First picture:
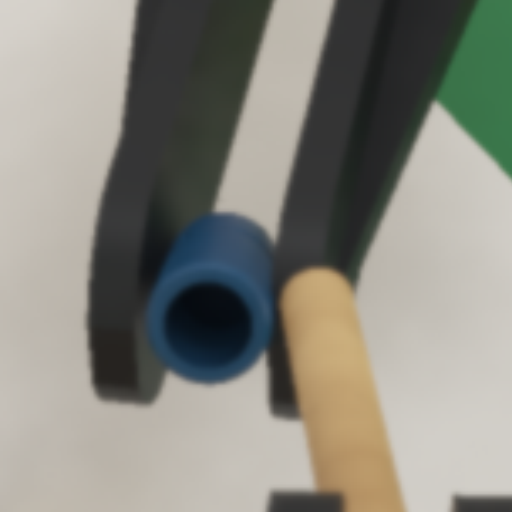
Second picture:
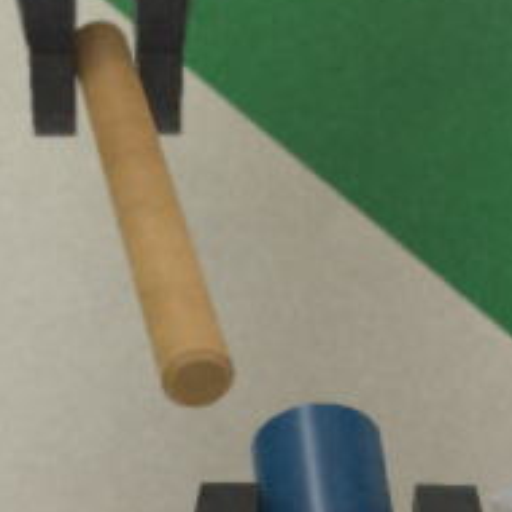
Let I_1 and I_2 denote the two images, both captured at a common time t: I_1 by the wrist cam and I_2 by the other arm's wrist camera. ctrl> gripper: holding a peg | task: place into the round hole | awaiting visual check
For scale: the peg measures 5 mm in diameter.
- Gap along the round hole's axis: 3.3 mm
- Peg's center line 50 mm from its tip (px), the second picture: (100, 51)
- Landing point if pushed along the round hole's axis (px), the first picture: (317, 289)

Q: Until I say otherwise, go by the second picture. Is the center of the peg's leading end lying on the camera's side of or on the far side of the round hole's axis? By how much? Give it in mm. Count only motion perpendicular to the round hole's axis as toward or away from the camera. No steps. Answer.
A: Camera's side, 3.5 mm

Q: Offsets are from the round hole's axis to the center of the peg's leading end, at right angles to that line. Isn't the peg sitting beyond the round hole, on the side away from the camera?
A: No
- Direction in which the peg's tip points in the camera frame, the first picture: [-0.12, -0.44, 0.89]
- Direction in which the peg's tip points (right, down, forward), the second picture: [0.21, 0.59, -0.78]

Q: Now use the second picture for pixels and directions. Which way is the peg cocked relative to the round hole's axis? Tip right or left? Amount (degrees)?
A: Right, 7.3°

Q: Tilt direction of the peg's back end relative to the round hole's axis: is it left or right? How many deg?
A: Left, 7.3°
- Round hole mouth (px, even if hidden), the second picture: (315, 441)
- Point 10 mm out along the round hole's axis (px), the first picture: (199, 356)
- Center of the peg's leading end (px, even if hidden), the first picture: (316, 299)
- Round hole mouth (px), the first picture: (208, 325)

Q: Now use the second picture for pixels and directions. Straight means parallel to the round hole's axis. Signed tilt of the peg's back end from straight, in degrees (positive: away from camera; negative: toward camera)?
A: +11.9°

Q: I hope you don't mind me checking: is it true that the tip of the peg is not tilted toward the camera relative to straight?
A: No
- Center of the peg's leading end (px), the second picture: (199, 383)
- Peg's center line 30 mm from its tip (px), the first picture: (361, 507)
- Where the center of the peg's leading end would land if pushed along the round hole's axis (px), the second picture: (202, 420)

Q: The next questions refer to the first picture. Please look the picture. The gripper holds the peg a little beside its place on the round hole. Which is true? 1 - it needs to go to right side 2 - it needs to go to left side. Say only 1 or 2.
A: 2

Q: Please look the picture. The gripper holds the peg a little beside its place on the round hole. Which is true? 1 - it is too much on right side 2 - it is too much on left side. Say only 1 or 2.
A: 1
